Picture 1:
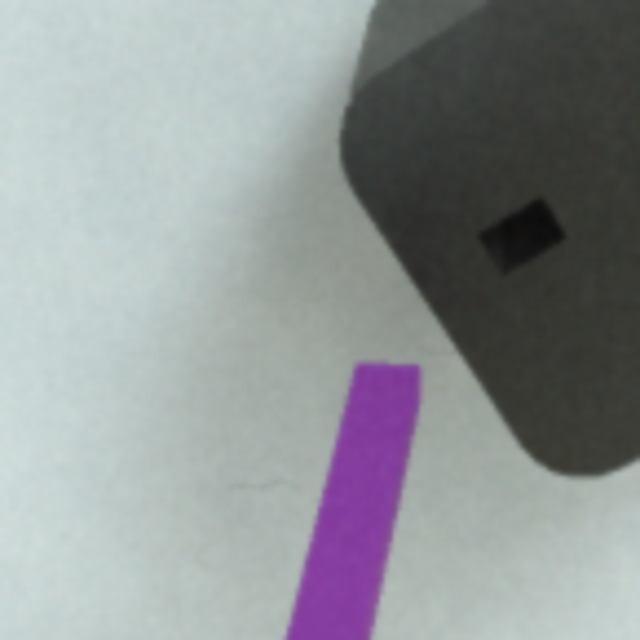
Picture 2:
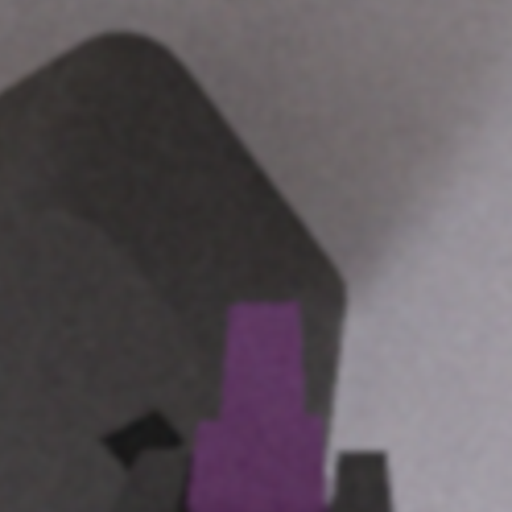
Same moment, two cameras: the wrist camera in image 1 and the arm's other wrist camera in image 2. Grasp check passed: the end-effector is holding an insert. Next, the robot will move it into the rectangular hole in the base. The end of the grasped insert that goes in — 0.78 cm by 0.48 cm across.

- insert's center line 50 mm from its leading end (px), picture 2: (263, 476)
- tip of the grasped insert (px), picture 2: (265, 323)
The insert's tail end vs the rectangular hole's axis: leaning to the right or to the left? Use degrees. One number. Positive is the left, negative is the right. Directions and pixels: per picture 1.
6
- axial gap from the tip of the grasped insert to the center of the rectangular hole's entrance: 0.001 m
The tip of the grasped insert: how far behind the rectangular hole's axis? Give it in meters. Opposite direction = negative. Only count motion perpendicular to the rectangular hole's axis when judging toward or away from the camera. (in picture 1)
0.018
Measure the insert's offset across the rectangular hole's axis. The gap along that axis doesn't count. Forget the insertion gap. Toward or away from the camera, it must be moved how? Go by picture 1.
Toward the camera
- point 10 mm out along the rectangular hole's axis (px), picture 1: (524, 267)
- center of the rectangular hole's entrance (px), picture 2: (142, 441)
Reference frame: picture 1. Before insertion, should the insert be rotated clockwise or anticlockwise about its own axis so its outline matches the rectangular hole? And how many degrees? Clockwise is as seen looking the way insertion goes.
anticlockwise, 32°
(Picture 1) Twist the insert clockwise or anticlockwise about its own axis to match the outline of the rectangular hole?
anticlockwise
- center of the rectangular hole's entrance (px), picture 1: (522, 236)
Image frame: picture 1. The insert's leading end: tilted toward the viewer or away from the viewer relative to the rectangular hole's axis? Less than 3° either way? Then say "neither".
toward
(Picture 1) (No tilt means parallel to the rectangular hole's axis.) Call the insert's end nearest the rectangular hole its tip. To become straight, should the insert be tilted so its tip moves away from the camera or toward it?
It should be tilted so its tip moves away from the camera.
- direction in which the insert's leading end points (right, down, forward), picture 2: [-0.11, -0.30, 0.95]
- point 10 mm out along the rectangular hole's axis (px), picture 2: (129, 490)
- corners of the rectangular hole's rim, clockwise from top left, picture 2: (98, 439), (157, 407), (187, 442), (128, 473)
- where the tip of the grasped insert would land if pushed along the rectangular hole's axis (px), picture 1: (389, 375)
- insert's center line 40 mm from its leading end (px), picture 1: (332, 622)
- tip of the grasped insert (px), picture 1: (389, 379)
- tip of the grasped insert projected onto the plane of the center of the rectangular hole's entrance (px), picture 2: (266, 318)
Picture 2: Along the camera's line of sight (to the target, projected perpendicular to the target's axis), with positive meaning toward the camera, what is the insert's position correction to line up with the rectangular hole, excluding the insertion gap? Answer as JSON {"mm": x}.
{"mm": -21}
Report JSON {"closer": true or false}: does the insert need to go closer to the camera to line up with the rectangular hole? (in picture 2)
{"closer": false}
